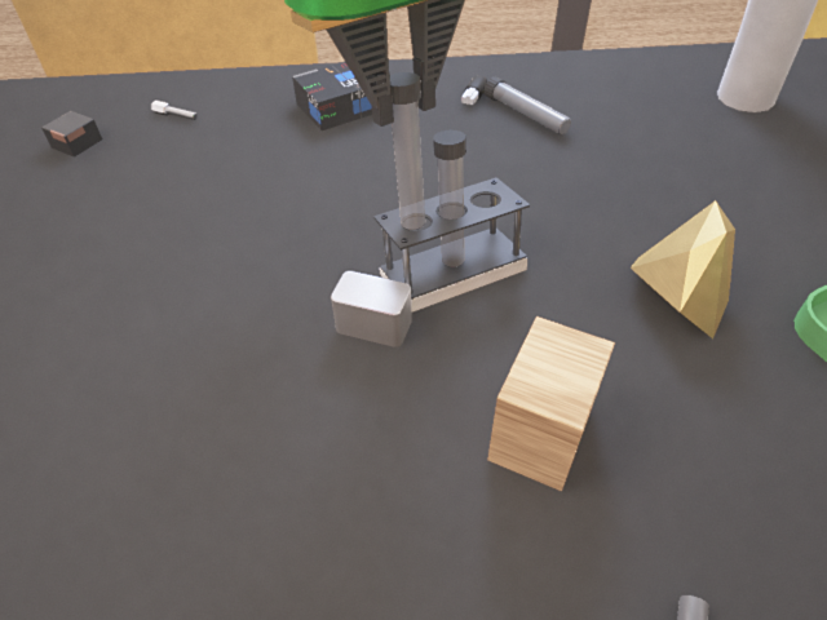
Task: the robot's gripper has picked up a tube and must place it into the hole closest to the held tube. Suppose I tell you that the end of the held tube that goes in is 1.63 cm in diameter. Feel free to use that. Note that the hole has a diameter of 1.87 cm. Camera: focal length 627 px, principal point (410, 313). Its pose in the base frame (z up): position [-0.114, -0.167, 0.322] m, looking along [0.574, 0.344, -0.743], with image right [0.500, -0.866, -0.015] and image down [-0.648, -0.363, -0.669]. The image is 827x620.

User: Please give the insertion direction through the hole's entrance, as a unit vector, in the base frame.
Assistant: [-0.07, -0.10, -0.99]
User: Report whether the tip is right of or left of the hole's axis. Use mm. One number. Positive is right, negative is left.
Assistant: -2.2
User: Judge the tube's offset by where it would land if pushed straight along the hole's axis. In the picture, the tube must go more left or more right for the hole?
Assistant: More right
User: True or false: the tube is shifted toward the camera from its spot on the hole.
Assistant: True
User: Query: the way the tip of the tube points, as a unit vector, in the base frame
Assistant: [-0.07, -0.10, -0.99]
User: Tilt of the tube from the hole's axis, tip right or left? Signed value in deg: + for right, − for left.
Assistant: 0.0
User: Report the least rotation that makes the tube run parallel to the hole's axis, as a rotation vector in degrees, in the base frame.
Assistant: [0, 0, 0]
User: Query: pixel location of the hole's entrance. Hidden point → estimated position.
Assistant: (416, 221)
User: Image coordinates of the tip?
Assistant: (413, 223)
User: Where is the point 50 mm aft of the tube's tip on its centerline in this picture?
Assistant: (407, 154)
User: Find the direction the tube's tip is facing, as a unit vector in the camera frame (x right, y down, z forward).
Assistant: [0.07, 0.75, 0.66]
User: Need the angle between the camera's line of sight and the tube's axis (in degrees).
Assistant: 56.7°
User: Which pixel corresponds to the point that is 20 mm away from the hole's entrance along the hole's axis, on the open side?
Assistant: (414, 195)
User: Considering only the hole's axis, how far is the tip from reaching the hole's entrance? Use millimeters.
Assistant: 1.5 mm
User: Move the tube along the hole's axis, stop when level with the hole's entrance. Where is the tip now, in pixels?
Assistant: (413, 225)
